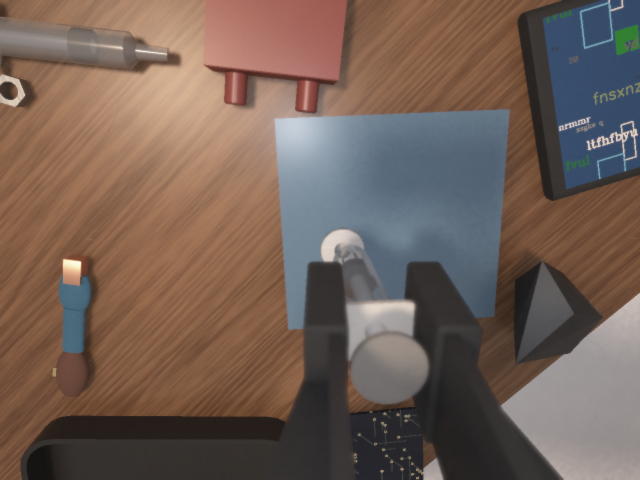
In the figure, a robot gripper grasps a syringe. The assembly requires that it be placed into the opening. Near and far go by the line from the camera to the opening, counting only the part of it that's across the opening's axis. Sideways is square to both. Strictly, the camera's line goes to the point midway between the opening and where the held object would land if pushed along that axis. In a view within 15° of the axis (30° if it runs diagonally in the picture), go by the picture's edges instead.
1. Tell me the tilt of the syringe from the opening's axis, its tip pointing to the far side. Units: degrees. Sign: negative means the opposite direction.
0
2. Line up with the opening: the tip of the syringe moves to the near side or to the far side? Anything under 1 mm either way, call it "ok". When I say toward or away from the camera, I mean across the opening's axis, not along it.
far side
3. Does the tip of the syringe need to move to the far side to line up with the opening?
yes
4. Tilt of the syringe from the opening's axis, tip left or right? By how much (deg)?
1° right
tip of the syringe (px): (346, 251)
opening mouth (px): (342, 250)
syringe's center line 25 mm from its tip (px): (355, 274)
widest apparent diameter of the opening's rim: 17 px
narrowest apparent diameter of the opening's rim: 16 px
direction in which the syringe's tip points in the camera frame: [-0.04, -0.26, 0.96]
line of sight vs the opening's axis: 18°
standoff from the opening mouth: 9 mm
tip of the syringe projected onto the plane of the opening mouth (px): (344, 244)
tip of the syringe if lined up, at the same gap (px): (345, 257)
